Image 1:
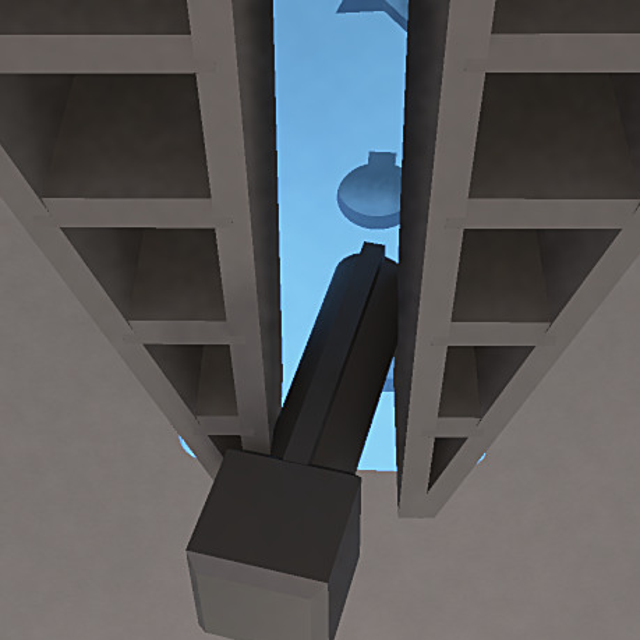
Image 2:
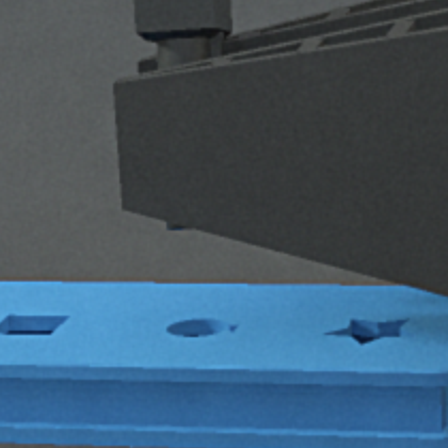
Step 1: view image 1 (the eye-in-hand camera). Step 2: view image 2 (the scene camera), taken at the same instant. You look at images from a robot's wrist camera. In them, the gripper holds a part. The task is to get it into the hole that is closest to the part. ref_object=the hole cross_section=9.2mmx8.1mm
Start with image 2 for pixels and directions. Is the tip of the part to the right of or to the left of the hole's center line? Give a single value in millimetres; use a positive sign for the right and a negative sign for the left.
0.6
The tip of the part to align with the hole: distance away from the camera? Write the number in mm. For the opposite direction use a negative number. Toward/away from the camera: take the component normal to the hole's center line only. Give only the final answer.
-0.5
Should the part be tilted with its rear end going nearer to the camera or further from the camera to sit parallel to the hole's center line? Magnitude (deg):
nearer, 14.9 degrees
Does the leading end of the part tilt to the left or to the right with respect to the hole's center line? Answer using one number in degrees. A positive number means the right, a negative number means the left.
-0.7
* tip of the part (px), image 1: (374, 282)
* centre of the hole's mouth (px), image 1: (378, 196)
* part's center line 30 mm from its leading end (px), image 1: (277, 555)
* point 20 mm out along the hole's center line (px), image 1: (382, 340)
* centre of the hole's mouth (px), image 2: (197, 327)
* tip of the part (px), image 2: (195, 228)
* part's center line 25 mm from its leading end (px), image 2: (184, 33)
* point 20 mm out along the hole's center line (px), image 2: (187, 176)
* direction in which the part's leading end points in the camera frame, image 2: [0.05, 1.00, -0.01]
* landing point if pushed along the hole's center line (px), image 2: (201, 326)
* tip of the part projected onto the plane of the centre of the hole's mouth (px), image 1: (372, 193)
